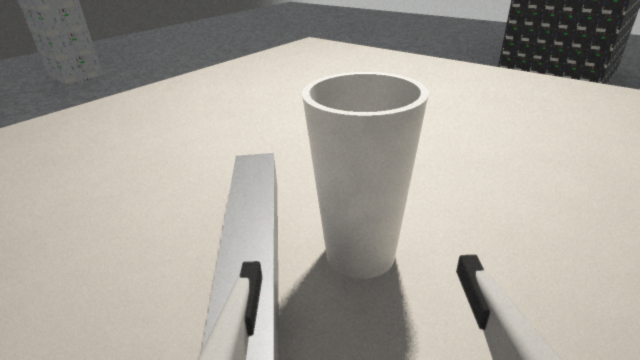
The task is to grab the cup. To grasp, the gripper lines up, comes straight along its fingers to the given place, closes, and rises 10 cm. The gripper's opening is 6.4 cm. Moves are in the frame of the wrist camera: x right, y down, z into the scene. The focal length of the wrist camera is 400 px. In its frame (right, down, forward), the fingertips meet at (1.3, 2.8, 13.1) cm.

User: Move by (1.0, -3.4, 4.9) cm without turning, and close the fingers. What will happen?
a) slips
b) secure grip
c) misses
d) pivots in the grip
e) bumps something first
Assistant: c

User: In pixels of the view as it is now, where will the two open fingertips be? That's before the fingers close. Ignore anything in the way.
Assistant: (298, 170) and (441, 165)

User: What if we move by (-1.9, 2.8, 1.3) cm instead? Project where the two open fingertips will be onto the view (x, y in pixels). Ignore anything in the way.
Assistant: (215, 338) and (392, 333)

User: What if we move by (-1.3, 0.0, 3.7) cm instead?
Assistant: (243, 249) and (395, 245)

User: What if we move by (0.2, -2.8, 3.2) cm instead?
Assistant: (278, 182) and (435, 177)

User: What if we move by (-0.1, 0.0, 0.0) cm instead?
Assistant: (259, 269) and (454, 263)
